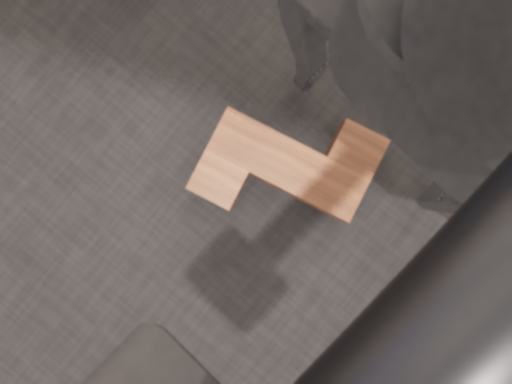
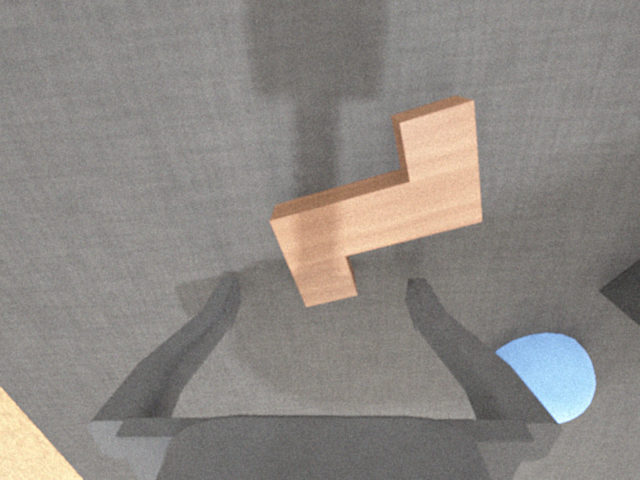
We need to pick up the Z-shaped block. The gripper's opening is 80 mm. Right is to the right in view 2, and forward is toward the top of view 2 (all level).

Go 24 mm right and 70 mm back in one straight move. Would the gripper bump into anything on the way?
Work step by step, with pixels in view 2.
Path of the gripper's tip: (323, 289) to (363, 383)
Height above the table: 7 mm to 7 mm
Nothing is in the way.
Answer: No.
